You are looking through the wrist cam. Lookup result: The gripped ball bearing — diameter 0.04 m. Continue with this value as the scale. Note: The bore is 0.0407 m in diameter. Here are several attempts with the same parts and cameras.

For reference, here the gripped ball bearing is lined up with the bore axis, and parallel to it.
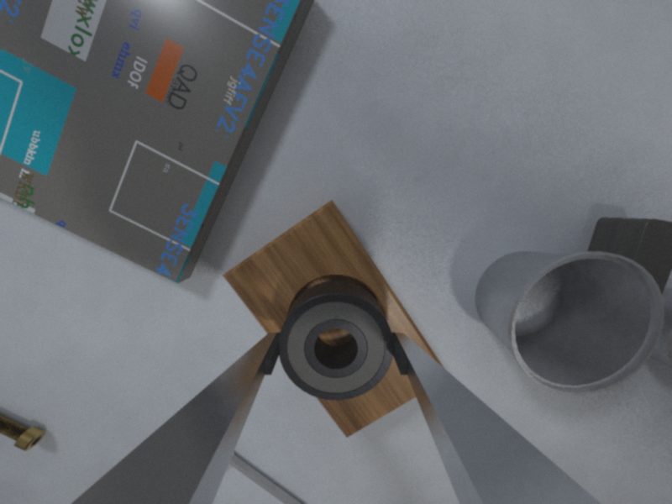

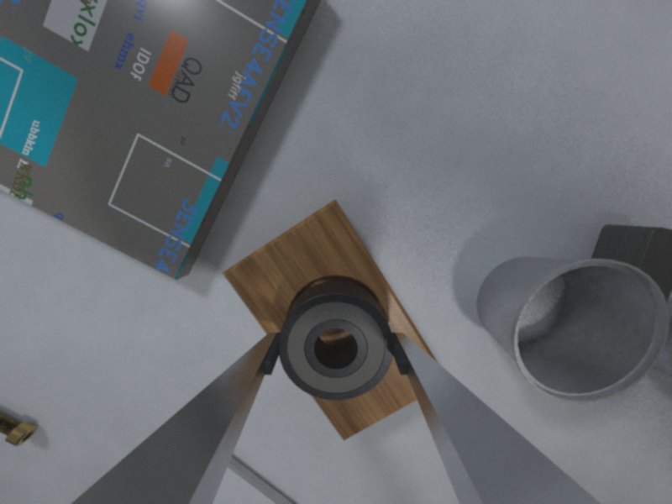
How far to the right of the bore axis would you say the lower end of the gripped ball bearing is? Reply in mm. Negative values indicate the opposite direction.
0.0
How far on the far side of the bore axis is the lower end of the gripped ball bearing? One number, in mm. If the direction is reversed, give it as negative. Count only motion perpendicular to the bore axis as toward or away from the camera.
0.1
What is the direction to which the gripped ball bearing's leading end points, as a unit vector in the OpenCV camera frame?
[0.00, -0.16, 0.99]
